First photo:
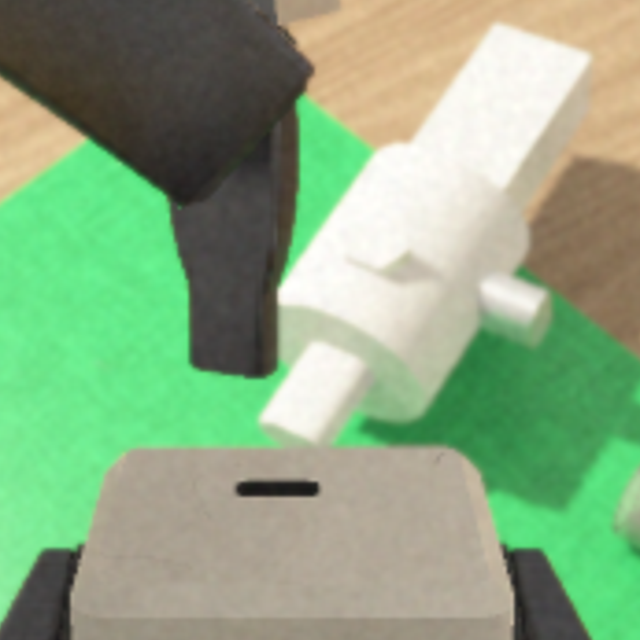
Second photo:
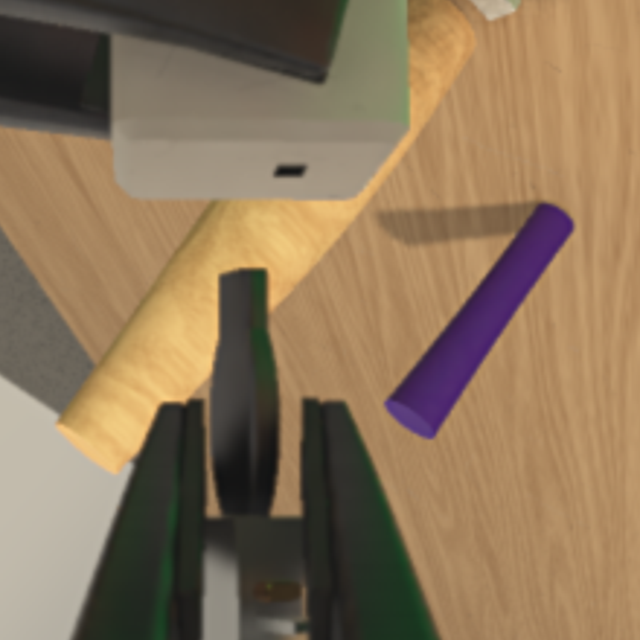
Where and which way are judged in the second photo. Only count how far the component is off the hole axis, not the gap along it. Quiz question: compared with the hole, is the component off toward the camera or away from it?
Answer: Toward it
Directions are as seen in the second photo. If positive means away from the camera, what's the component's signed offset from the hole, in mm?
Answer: -3.6 mm
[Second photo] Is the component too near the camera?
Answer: Yes
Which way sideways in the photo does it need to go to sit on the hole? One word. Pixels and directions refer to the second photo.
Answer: right
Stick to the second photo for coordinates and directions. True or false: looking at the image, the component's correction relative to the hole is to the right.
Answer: True
